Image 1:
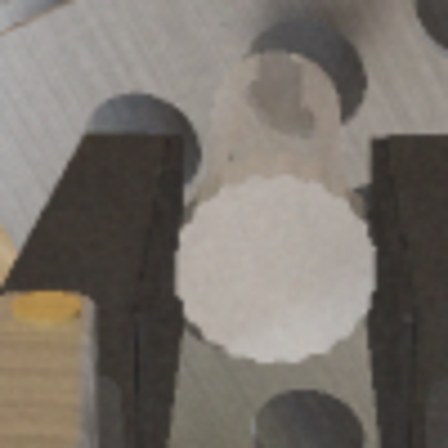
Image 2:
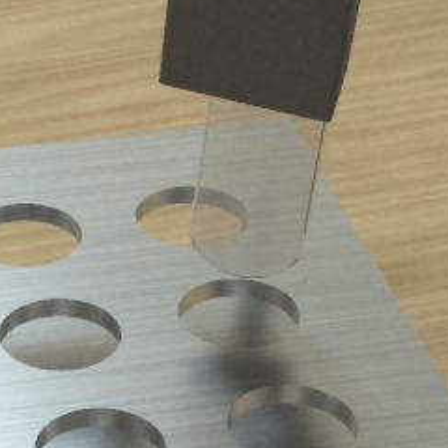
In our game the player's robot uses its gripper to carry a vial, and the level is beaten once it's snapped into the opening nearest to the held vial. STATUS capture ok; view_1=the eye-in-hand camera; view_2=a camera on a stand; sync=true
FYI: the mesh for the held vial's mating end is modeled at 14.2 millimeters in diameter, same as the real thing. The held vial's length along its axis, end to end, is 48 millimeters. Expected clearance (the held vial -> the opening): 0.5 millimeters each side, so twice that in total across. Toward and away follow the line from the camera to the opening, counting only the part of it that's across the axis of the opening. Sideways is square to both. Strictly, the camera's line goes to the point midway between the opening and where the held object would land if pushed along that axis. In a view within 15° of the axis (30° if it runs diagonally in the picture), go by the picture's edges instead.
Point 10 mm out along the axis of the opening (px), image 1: (290, 113)
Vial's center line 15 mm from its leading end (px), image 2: (261, 150)
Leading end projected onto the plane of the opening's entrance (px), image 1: (289, 78)
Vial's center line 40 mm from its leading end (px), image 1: (275, 238)
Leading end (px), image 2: (246, 241)
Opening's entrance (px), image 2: (238, 313)
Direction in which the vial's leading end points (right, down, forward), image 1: [0.01, -0.20, 0.98]
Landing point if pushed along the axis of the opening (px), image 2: (242, 305)
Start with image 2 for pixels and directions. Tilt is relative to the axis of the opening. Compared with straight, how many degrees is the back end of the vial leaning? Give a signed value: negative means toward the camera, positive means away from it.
-10°
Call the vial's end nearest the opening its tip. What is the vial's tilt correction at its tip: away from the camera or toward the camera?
The tip needs 10° toward the camera.
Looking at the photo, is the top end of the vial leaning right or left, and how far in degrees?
Right, 4°
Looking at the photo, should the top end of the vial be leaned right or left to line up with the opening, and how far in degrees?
Left, 4°
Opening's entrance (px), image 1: (303, 80)
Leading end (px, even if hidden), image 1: (276, 109)
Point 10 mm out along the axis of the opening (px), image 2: (242, 245)
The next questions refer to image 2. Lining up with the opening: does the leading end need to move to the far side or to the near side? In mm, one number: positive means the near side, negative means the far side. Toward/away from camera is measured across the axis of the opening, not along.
1.6
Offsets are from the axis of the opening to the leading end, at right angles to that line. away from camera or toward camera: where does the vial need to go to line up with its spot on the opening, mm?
toward camera, 1.6 mm
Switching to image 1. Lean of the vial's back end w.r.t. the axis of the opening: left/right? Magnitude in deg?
Right, 6 degrees
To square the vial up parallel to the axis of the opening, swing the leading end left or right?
Right
